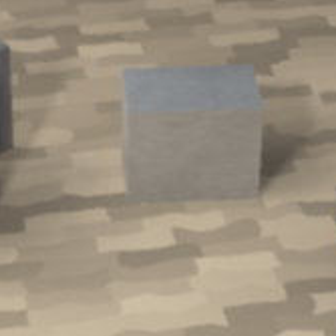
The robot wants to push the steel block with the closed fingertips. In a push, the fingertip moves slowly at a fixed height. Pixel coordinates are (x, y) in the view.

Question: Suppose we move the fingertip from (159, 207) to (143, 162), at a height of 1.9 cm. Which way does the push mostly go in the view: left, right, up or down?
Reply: up

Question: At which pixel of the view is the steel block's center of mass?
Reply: (190, 133)

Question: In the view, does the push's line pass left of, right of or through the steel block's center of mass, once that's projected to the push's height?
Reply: Left of it

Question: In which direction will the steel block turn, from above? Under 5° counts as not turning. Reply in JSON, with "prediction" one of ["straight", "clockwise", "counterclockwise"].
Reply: {"prediction": "clockwise"}
